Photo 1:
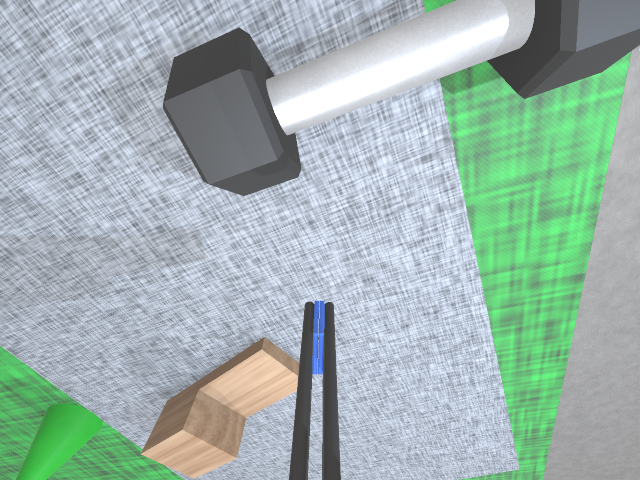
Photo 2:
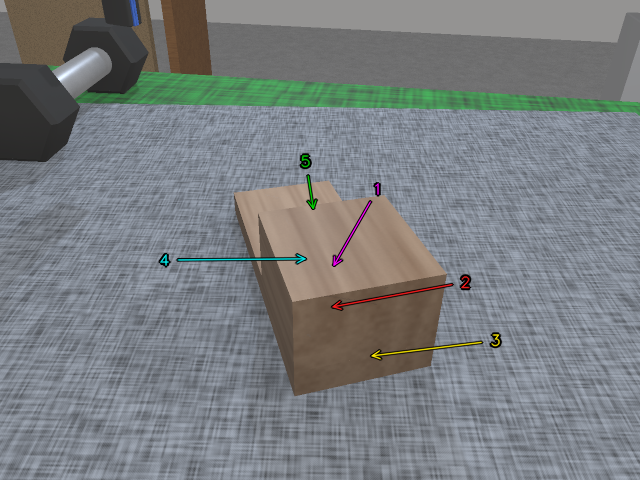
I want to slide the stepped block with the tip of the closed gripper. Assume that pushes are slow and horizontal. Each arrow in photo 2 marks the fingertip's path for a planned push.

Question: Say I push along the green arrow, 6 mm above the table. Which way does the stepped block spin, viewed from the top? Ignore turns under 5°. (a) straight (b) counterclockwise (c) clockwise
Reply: a

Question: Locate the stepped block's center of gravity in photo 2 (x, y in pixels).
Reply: (328, 269)
